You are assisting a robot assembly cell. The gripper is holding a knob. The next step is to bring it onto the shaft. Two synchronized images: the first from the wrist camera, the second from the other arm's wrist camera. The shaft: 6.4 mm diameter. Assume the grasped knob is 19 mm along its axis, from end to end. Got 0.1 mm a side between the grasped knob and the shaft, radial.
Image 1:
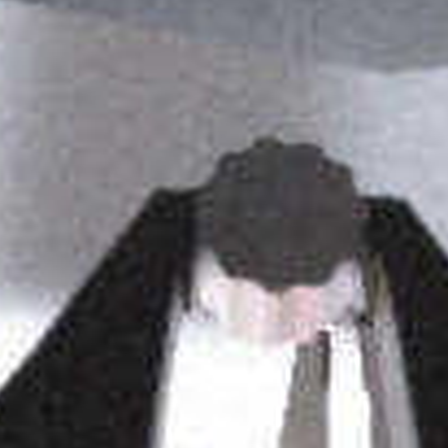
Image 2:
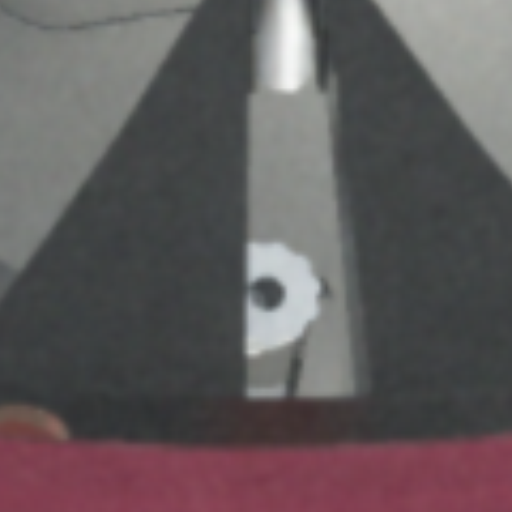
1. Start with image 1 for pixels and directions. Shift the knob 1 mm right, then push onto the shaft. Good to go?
Not yet. That move goes the wrong way. Swing the knob's rear end 12° left and 16° down in the image, pivoting on its leading end. Move the knob 1 mm left. Then slide it straight on.

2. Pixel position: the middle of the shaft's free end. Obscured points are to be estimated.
(333, 313)

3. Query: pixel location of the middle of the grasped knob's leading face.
(275, 276)

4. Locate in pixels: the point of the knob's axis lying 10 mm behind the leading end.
(278, 244)

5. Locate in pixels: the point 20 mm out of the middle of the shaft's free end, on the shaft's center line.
(317, 305)

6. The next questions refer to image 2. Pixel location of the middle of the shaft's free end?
(283, 75)

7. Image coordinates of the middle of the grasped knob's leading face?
(267, 293)

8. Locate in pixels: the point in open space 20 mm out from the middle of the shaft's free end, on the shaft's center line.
(280, 157)

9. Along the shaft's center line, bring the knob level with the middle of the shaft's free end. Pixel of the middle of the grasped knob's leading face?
(271, 73)

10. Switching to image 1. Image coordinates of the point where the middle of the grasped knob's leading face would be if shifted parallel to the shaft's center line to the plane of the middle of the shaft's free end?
(341, 311)

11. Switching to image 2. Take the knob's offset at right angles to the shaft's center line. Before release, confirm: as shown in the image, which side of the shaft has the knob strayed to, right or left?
Left

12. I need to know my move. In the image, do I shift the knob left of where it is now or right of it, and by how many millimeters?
Right of it, 1 mm
